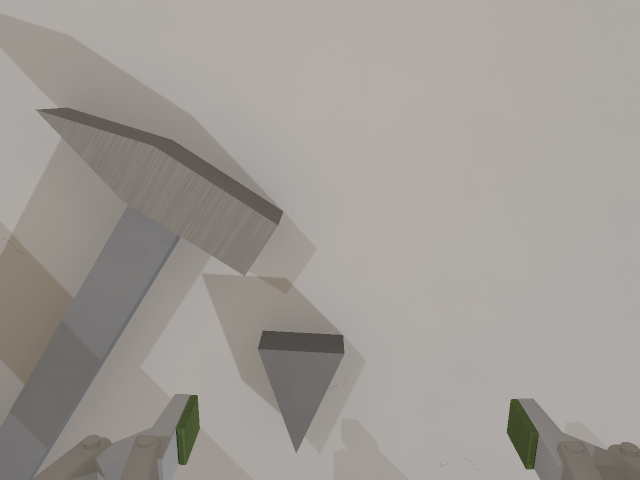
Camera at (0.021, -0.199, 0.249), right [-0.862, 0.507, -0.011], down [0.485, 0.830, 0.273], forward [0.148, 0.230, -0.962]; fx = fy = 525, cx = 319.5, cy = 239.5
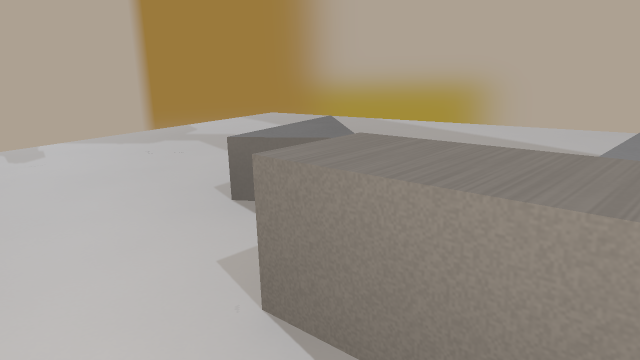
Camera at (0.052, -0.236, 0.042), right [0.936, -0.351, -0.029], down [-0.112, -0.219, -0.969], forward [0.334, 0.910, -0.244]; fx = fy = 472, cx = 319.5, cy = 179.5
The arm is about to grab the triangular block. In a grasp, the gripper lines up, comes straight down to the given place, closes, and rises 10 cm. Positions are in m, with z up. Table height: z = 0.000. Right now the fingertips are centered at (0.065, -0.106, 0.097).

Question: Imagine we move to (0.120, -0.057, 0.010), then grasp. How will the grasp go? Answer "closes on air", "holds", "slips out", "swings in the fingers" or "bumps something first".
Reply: holds

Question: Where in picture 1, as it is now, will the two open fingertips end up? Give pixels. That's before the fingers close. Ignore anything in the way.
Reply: (204, 429) and (397, 432)
